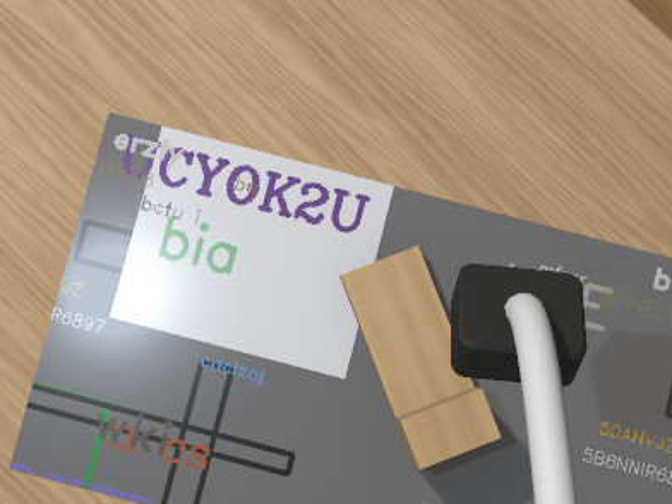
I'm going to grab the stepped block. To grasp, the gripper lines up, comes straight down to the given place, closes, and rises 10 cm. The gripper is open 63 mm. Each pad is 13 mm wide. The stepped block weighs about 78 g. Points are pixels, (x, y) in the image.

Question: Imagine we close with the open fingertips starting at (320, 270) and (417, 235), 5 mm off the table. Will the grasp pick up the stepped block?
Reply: No
